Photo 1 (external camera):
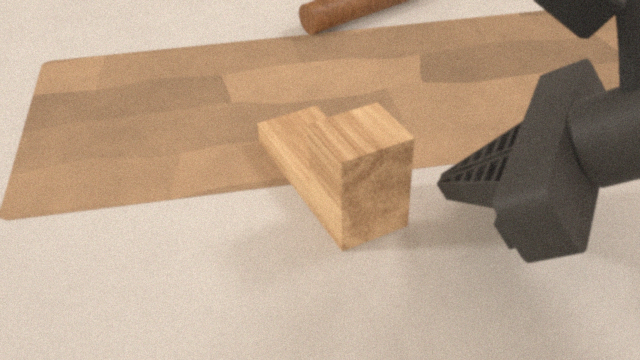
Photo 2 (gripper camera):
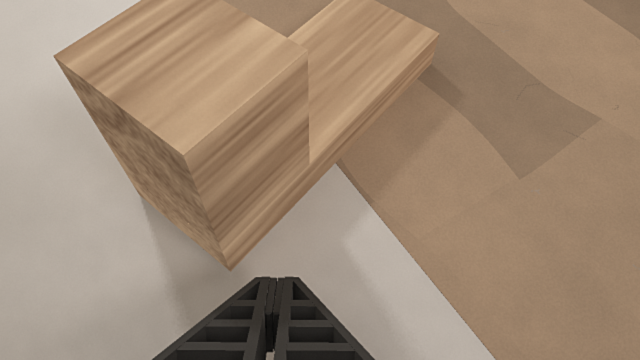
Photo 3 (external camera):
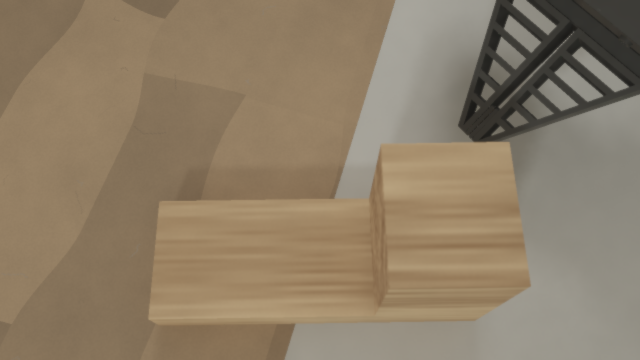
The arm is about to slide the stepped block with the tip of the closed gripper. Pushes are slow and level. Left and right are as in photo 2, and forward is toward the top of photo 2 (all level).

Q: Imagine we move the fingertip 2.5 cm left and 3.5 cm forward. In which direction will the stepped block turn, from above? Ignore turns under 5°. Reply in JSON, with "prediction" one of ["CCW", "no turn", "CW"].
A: {"prediction": "CW"}

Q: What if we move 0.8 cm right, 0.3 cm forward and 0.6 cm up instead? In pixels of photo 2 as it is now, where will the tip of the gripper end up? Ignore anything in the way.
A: (308, 277)

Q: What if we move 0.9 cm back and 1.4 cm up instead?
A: (272, 313)
